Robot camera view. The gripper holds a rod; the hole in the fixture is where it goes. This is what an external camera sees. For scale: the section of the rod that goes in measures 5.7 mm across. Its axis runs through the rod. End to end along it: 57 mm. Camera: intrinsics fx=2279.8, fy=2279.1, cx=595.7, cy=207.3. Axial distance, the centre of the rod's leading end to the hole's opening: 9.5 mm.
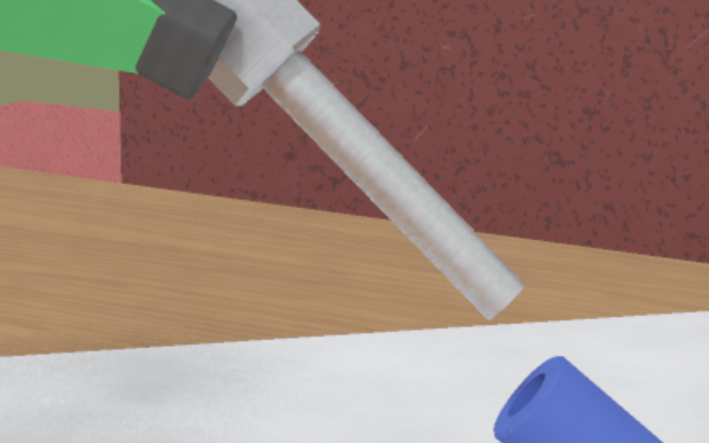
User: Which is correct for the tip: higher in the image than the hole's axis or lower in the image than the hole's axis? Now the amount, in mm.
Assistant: Higher, 6 mm
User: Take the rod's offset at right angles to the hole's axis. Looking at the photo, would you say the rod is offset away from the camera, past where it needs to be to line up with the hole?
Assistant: No
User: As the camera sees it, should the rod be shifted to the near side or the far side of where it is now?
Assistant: the far side
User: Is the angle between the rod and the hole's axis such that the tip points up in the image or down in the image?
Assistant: Down
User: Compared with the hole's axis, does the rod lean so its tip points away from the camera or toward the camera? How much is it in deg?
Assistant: Toward, 7 degrees
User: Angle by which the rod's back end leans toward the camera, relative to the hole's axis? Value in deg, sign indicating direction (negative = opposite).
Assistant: -7
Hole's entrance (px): (526, 394)
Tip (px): (507, 302)
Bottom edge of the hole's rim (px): (508, 415)
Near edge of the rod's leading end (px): (509, 303)
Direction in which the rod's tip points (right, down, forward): [0.69, 0.72, 0.08]
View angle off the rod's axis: 85 degrees
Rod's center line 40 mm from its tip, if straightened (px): (229, 62)
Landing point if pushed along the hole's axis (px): (570, 356)
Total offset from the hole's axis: 7 mm
